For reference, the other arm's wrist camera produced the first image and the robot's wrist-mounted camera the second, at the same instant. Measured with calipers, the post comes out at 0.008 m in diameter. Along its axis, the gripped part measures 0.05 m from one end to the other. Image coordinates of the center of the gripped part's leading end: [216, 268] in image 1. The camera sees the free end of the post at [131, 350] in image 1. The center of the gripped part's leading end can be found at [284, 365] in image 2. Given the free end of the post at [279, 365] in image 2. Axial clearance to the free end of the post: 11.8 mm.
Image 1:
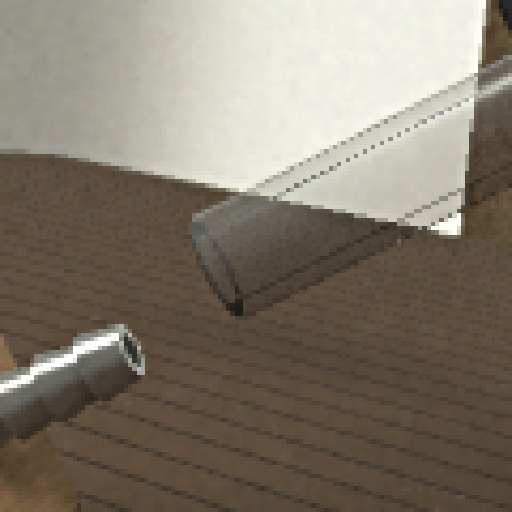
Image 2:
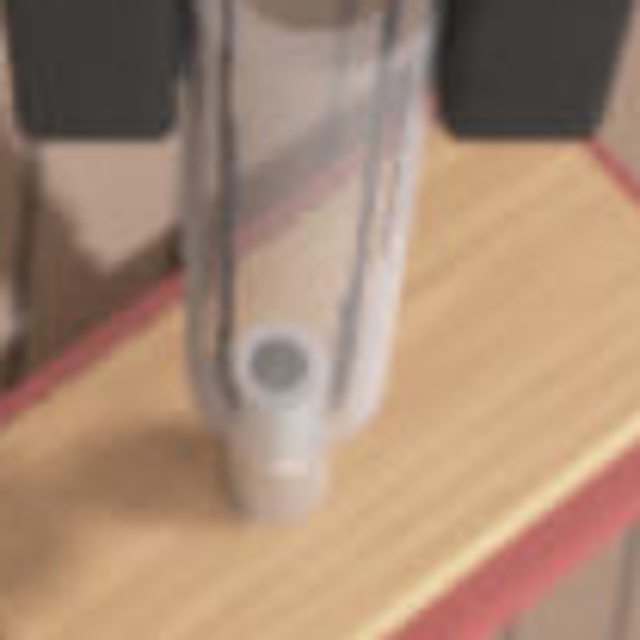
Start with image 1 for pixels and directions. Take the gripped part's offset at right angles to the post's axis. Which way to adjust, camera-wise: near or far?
Near.

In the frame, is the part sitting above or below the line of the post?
Above

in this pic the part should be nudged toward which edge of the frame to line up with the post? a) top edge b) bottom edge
b
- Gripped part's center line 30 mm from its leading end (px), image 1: [465, 144]
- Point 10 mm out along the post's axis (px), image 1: [212, 311]

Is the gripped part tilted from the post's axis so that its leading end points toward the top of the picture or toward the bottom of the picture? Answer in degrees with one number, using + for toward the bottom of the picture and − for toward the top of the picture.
1

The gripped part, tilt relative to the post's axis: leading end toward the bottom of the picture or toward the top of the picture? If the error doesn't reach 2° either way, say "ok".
ok
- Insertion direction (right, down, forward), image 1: [-0.87, 0.44, 0.23]
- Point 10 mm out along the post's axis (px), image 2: [283, 304]
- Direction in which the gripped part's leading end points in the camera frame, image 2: [0.00, 0.49, 0.87]
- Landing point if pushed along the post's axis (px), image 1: [123, 314]
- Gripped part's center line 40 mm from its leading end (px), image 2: [306, 57]
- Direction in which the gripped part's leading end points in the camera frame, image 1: [-0.86, 0.45, 0.22]
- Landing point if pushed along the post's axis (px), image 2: [280, 434]

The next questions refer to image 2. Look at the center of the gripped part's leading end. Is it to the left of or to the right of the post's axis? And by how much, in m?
Right, 0.0003 m

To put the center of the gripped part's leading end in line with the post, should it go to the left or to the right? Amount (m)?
Left, 0.0003 m
